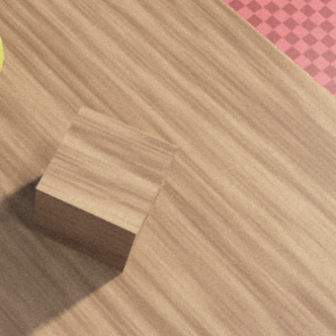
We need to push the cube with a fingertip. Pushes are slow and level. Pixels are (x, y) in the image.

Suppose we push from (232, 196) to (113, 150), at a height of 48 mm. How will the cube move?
It slides, and turns counterclockwise by about 25° (seen from above).

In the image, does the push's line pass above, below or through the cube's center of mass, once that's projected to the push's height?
Above it

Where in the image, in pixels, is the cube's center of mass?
(102, 191)
